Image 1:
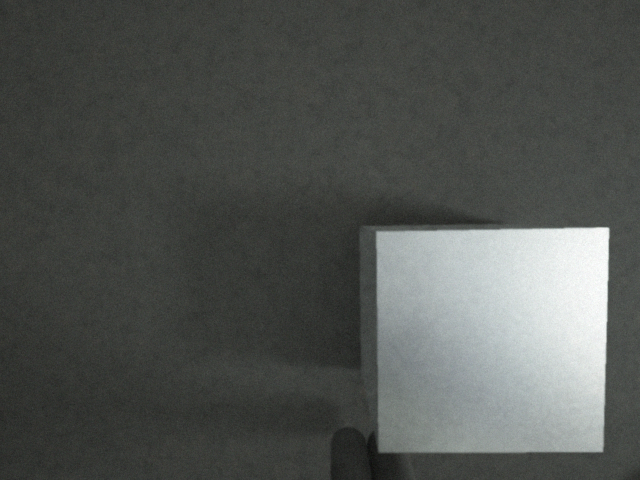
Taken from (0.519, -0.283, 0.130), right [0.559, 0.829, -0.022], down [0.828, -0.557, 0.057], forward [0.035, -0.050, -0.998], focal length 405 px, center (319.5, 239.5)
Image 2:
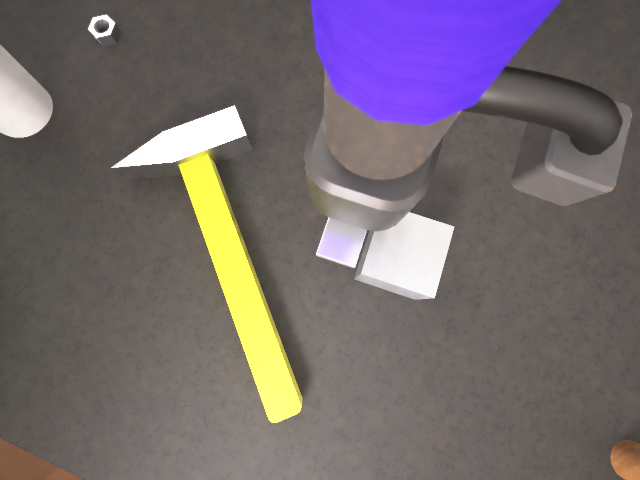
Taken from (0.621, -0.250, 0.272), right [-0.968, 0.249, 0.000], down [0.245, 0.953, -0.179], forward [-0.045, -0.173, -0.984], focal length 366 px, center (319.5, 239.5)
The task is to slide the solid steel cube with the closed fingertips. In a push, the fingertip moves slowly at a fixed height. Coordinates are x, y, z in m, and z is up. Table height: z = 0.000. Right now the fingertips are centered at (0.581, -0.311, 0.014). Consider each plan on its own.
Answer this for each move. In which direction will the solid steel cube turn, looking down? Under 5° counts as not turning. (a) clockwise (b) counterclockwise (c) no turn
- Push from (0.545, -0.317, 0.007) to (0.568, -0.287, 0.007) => b
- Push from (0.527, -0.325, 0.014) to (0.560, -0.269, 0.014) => c
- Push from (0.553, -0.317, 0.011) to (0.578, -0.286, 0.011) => b
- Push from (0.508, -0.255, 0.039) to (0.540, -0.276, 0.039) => b
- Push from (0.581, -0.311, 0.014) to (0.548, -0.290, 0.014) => a
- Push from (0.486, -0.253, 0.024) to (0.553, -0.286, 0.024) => b
